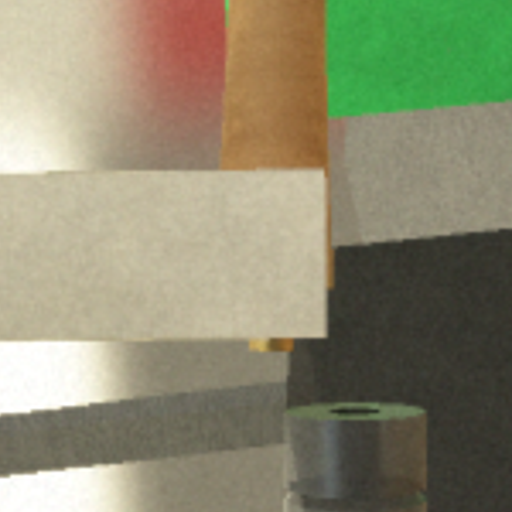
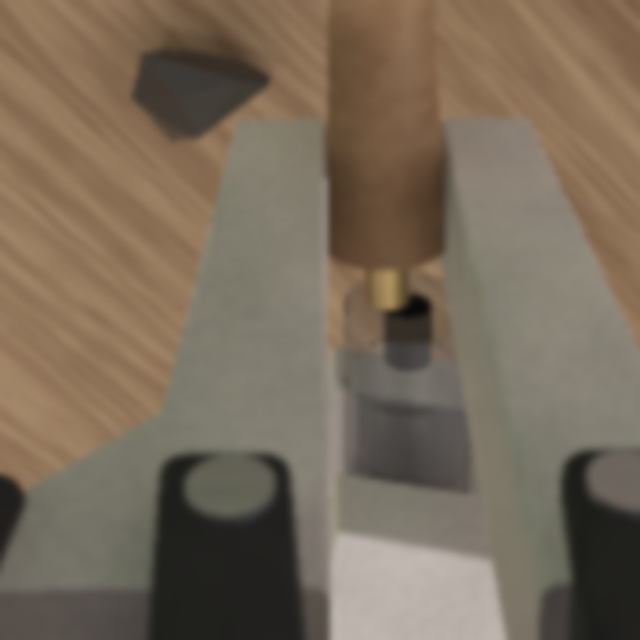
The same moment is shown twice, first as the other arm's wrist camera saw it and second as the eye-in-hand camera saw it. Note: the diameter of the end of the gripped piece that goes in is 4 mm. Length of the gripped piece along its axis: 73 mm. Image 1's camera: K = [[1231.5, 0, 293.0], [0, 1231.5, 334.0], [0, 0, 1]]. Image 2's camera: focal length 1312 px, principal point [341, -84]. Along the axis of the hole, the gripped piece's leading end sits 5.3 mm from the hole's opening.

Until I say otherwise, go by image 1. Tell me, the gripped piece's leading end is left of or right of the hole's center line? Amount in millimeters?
Left, 7 mm

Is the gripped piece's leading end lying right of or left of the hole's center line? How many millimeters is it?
Left, 7 mm

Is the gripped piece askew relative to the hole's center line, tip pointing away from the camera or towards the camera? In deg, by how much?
Towards, 1 degree

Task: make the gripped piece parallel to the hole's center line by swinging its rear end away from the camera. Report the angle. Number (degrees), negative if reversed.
-1

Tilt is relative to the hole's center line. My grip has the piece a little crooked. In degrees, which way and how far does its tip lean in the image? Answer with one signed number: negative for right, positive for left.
2°

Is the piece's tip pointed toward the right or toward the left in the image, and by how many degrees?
Toward the left, 2°

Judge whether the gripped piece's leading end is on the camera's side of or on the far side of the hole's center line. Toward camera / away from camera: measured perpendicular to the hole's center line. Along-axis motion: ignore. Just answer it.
Far side

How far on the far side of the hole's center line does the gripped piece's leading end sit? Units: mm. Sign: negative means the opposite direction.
2
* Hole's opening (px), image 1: [354, 411]
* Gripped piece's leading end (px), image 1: [271, 350]
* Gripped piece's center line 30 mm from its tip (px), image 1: [277, 12]
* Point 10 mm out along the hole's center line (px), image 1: [353, 297]
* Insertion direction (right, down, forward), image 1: [0.01, 1.00, 0.06]
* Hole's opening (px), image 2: [408, 305]
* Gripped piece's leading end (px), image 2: [386, 298]
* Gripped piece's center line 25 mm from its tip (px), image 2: [381, 29]
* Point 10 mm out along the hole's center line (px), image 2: [410, 210]
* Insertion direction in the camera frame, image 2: [0.00, 0.96, 0.27]
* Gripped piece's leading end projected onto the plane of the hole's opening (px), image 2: [386, 350]
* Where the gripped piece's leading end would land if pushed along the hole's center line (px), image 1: [271, 408]

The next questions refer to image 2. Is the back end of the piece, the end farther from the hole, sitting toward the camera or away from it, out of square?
Away from it

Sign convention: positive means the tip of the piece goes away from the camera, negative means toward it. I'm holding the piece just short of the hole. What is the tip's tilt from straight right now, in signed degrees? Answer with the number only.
-2
